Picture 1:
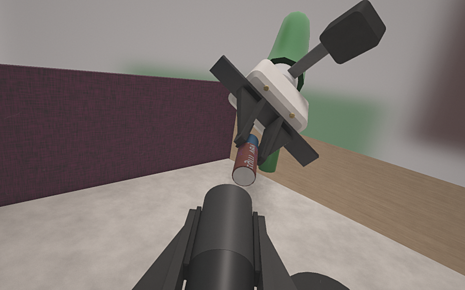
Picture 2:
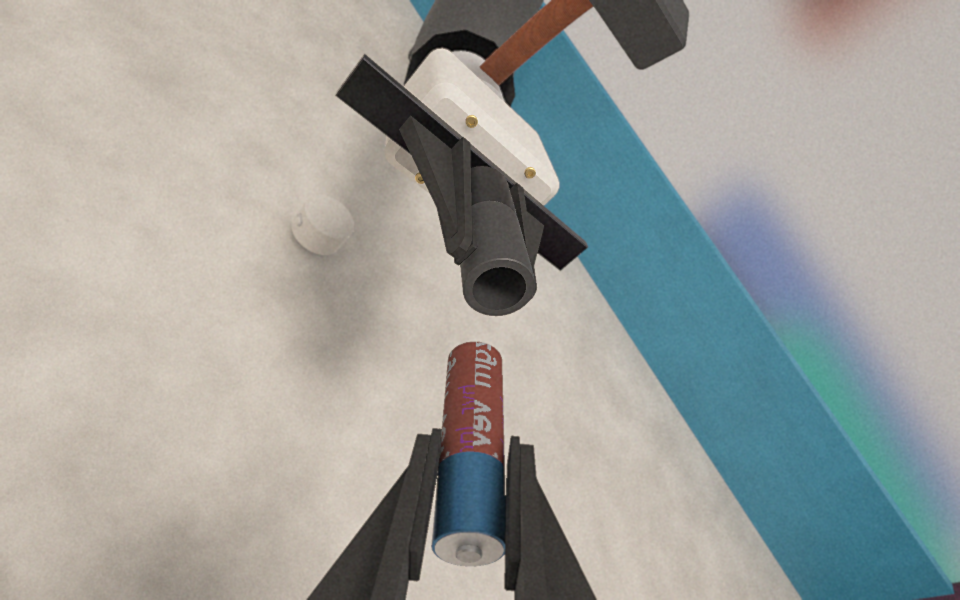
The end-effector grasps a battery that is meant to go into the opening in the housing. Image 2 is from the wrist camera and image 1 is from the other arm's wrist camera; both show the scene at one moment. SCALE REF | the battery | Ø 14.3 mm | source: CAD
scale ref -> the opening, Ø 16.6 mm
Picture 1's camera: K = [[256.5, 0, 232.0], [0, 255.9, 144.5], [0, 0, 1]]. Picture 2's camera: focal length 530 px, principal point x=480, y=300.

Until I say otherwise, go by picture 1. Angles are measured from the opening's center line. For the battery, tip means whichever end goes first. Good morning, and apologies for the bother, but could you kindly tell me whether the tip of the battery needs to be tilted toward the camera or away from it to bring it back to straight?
Away
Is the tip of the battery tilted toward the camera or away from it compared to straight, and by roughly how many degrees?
Toward the camera, 4°
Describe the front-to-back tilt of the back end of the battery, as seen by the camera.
Leaning away from the camera
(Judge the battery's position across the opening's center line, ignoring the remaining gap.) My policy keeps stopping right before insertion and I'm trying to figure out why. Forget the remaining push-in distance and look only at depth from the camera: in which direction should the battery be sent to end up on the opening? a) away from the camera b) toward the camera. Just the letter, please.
b
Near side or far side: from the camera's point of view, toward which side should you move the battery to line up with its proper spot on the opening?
Near side
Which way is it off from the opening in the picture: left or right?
Right
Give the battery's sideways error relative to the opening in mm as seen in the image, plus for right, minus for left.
+7.5 mm
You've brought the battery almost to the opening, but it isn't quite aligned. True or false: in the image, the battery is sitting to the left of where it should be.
False
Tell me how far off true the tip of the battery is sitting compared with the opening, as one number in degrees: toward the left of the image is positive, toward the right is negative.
4°
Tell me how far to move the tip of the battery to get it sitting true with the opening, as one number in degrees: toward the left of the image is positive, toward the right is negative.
-4°
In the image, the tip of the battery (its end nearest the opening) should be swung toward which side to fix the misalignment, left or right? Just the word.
right
